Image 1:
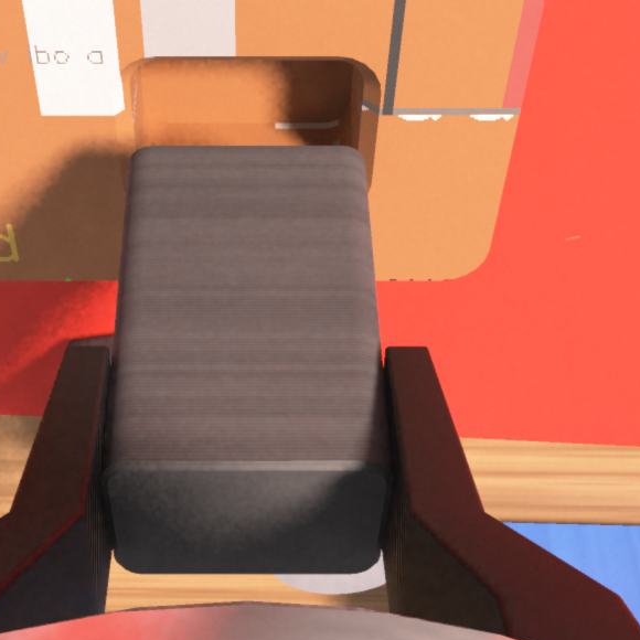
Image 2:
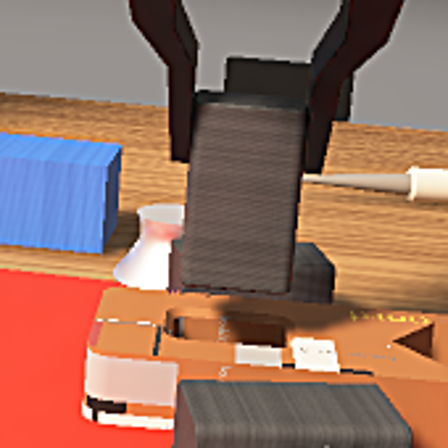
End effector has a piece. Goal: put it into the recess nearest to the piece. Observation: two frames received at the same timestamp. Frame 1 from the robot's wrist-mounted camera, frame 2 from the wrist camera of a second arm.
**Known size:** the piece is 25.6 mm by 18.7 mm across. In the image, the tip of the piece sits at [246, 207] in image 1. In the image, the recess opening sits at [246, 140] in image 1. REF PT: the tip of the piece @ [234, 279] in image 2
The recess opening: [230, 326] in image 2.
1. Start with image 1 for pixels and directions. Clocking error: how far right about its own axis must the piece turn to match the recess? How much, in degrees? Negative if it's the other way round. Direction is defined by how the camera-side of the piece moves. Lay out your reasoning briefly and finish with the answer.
Across its leading end, its midline runs from [138, 207] to [355, 207]
Matched to the recess, that would run from [138, 207] to [355, 207]
So it's rolled about 0°
Final answer: 0
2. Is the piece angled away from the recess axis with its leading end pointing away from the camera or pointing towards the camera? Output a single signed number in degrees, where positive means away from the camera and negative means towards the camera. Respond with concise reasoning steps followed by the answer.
Leading end at [246, 207]
30 mm back along its center line: [247, 419]
If it were straight, that would be at [246, 420]
The difference has a component of 1.6 px towards the camera
At about 6.15 px/mm, that's 1.6 / 6.15 = 0.3 mm
Its back end leans asin(0.3 / 30) = 1° that way, so its leading end points away from the camera
Final answer: +1
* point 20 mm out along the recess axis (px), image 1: [246, 262]
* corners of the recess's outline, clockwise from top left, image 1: [126, 70], [367, 70], [354, 203], [139, 203]
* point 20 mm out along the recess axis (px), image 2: [237, 244]
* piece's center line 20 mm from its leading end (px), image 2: [242, 195]
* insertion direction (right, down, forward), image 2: [-0.08, 0.98, 0.20]
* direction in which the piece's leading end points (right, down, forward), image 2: [-0.08, 0.98, 0.21]
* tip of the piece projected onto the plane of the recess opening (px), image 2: [230, 326]
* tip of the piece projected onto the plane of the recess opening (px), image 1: [246, 138]
